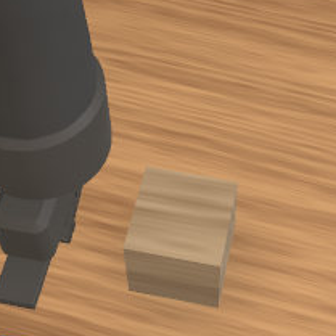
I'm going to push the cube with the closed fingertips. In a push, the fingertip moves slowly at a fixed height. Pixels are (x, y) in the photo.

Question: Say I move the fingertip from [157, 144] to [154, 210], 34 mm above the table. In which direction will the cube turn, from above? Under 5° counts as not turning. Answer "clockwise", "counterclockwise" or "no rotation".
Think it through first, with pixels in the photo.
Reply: In the photo, it goes mostly down.
The center of mass is at [182, 237]. Projected to the push's height, it's at [182, 228].
The push's line passes left of the center of mass.
Pushing down, left of the center of mass, turns it counterclockwise.
Answer: counterclockwise
